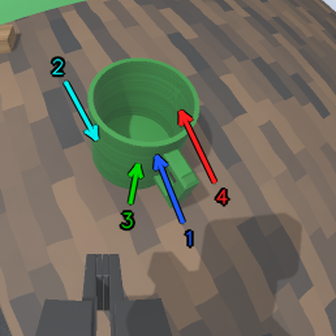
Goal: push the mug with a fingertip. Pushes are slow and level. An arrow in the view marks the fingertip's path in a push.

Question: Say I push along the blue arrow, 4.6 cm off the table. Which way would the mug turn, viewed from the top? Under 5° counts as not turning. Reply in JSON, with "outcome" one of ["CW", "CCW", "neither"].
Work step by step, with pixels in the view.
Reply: The push goes from [182, 221] to [156, 157].
In the view, it goes mostly up.
The center of mass is at [141, 136]. Projected to the push's height, it's at [143, 127].
The push's line passes through the center of mass.
Pushing up, through the center of mass, slides it with almost no turn.
Answer: {"outcome": "neither"}
